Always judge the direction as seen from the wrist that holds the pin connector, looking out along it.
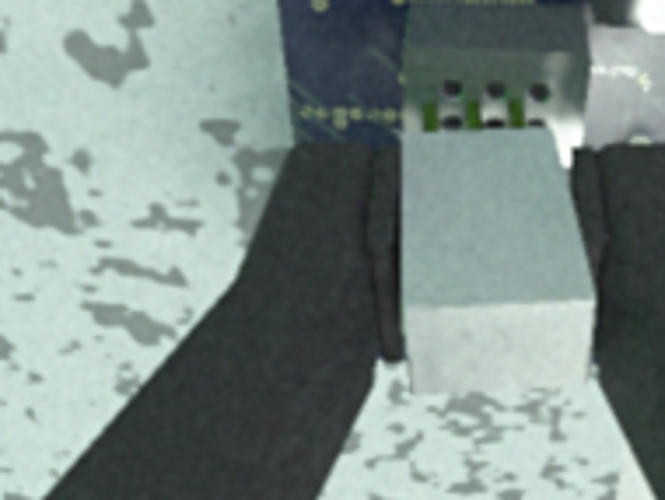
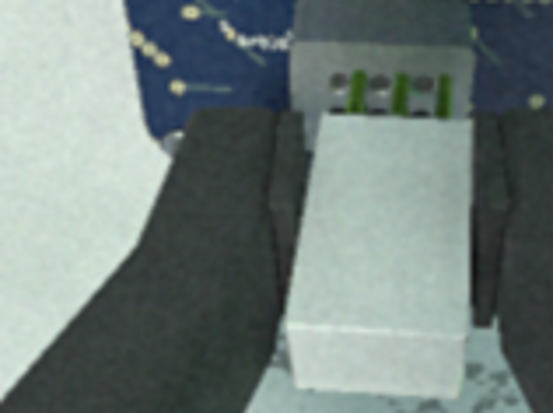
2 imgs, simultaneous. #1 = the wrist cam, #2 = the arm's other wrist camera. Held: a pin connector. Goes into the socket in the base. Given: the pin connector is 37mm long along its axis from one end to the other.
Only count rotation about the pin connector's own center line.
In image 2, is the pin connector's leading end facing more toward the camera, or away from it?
Away
